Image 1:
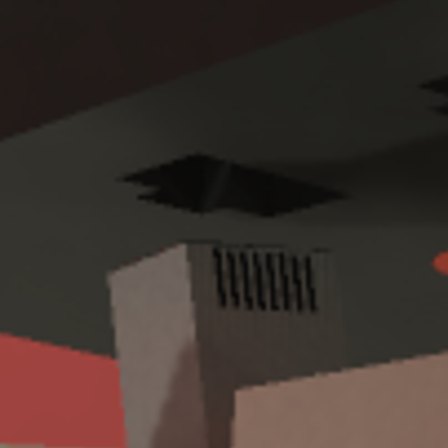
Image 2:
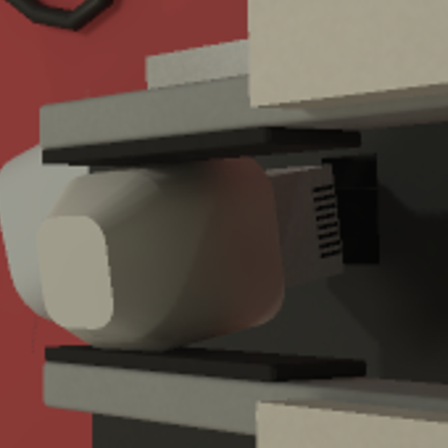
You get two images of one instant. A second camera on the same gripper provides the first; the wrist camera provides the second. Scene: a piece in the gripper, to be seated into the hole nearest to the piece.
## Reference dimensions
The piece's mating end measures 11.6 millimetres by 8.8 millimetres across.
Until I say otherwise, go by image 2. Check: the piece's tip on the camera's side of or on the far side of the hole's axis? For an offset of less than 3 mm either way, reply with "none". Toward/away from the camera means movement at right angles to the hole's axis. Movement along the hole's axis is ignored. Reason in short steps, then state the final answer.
Image 2: tip at [311, 219], hole at [349, 210]
Image 1: tip at [220, 259], hole at [234, 187]
Let g be the gap along the axis, d the offset away from image 2's camera, and s the offset downward in image 2
s ≈ 1.0 mm
In image 2 it looks 3.8 mm out along the axis: 0.63 g + 0.78 d = 3.8
In image 1 it looks 4.3 mm out along the axis: 0.96 g + 0.2 d + 0.2 s = 4.3
Solving: g = 3.9 mm, d = 1.7 mm
Final answer: none
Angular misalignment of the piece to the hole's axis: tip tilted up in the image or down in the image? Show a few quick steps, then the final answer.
Tip at [311, 219]
30 mm back along its center line: [123, 261]
If it were straight, that would be at [97, 217]
The difference has a component of 43.0 px down in the image
At about 10.13 px/mm, that's 43.0 / 10.13 = 4.2 mm
Its rear end leans asin(4.2 / 30) = 8° that way, so its tip points up in the image
Final answer: up
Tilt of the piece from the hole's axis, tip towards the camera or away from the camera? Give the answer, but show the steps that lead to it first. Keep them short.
Tip at [311, 219]
30 mm back along its center line: [123, 261]
If it were straight, that would be at [97, 217]
The difference has a component of 23.0 px towards the camera
At about 7.23 px/mm, that's 23.0 / 7.23 = 3.2 mm
Its rear end leans asin(3.2 / 30) = 6° that way, so its tip points away from the camera
Final answer: away
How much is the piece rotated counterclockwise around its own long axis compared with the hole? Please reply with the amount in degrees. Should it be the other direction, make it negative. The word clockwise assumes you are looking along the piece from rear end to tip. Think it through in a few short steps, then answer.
Across its tip, its midline runs from [304, 166] to [317, 272]
Matched to the hole, that would run from [304, 166] to [317, 272]
So it's rolled about 0°
Final answer: 0
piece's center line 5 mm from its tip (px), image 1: [230, 341]
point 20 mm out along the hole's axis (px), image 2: [213, 208]
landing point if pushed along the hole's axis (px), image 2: [336, 219]
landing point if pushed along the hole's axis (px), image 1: [225, 196]
